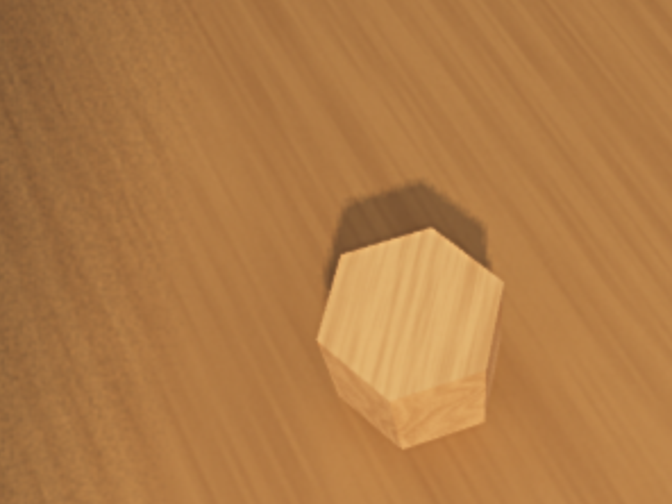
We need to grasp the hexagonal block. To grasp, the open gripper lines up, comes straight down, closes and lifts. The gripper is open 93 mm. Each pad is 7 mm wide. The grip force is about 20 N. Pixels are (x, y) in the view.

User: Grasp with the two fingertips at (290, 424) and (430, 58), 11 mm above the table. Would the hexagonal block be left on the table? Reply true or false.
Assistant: true
